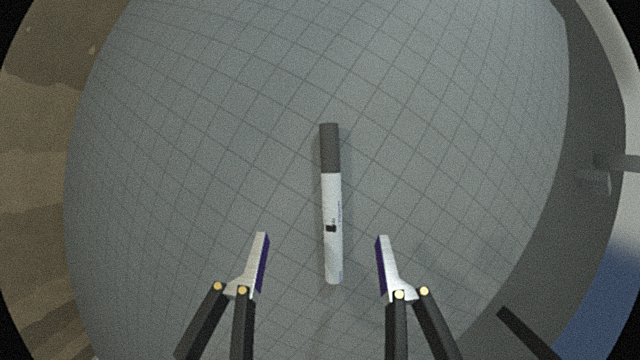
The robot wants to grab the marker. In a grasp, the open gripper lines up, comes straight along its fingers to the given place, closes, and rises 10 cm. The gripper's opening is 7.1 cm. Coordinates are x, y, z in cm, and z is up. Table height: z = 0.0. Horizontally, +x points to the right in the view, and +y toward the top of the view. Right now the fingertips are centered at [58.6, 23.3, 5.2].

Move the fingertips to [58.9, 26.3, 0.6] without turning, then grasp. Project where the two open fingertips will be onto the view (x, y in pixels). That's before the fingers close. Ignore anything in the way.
[284, 184] and [368, 186]

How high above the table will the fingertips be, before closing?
0.6 cm

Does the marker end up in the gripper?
Yes.
